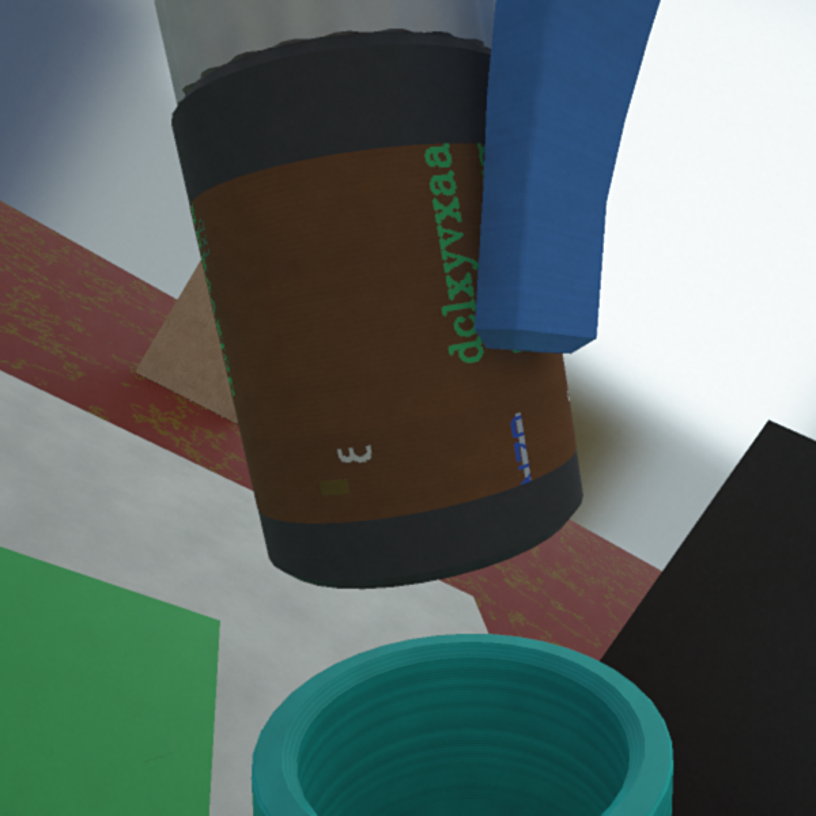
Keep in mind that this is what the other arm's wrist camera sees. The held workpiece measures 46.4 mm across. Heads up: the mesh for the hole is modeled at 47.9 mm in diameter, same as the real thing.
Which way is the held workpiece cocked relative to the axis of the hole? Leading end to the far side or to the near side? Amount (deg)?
far side, 1 degree

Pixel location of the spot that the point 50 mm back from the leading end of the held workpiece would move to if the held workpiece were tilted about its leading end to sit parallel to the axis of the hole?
x=425, y=181

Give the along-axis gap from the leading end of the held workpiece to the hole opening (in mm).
28.4 mm

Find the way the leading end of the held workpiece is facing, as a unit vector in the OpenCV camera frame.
[0.16, 0.97, 0.15]

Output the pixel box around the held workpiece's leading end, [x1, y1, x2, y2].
[286, 483, 570, 588]

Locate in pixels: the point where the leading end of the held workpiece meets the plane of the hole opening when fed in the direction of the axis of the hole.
x=433, y=704

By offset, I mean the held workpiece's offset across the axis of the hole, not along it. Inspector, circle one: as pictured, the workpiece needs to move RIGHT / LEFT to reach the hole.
Right

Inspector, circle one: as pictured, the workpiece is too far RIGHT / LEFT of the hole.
Left

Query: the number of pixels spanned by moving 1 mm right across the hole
6.8

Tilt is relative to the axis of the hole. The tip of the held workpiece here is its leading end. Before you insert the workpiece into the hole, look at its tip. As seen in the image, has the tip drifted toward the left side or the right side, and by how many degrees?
The right side, 9 degrees

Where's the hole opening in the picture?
x=464, y=724

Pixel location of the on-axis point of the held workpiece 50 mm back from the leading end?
x=367, y=184

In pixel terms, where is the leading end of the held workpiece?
x=430, y=526

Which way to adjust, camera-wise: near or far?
Near.
